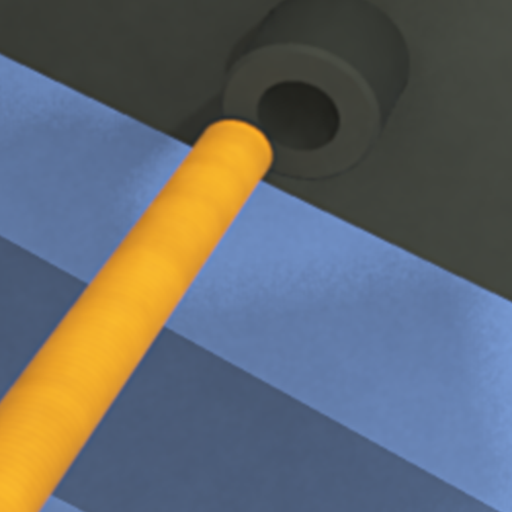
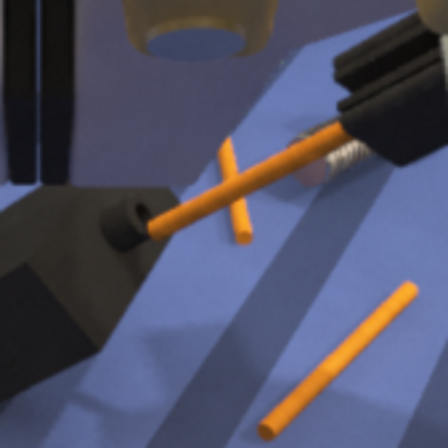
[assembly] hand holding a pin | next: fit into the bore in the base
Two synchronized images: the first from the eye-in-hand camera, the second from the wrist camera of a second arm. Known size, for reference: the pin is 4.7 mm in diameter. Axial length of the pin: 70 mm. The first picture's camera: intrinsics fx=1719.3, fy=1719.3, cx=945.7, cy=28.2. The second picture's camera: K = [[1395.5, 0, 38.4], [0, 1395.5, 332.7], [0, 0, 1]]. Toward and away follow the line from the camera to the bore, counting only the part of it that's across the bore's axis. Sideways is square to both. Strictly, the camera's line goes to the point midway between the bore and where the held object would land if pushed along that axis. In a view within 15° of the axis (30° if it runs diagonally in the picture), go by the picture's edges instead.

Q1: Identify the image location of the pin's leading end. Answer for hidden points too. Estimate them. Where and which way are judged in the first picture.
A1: [236, 150]

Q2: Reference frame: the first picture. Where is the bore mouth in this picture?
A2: [298, 116]

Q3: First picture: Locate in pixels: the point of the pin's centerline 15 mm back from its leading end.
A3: [142, 282]

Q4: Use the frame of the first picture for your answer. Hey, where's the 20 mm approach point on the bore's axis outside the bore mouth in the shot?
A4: [193, 292]

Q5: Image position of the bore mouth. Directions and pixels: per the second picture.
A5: [144, 214]

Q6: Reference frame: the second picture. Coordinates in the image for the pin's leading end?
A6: [155, 231]

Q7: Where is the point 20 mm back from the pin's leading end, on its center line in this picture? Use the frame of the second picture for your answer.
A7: [226, 193]

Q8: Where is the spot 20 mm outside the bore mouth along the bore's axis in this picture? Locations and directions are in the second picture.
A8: [214, 173]

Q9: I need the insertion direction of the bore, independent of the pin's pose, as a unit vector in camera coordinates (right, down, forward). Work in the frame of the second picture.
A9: [-0.68, 0.37, 0.63]

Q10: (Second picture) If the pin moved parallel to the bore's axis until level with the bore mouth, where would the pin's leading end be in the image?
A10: [151, 233]

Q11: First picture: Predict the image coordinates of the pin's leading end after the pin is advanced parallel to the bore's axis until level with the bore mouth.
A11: [242, 141]

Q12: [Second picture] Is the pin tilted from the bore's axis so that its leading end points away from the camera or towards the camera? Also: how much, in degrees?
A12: 1 degree away

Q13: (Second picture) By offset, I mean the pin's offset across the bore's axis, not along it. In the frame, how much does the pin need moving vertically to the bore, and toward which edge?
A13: 4.3 mm, toward the top edge

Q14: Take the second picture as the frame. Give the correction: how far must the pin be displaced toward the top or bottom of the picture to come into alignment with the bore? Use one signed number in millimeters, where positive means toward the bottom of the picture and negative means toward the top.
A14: -4.3 mm
